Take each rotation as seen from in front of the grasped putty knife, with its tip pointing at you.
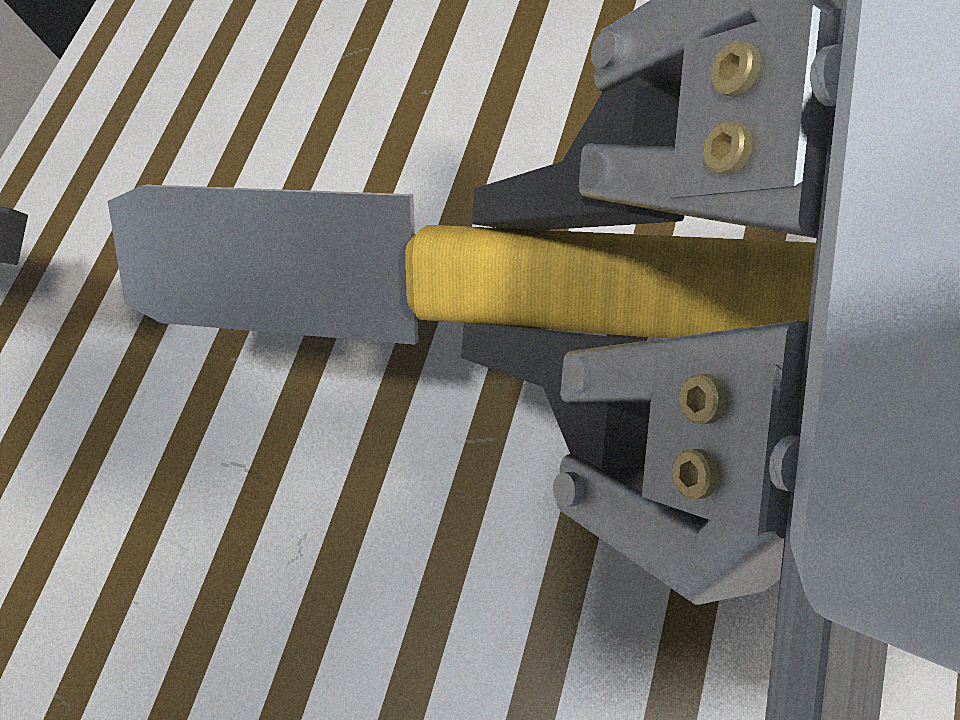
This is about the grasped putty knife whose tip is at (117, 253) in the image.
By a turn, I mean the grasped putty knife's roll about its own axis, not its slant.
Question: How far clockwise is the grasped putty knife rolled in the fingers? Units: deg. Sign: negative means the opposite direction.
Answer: +17
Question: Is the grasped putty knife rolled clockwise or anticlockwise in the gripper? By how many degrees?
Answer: 17° clockwise
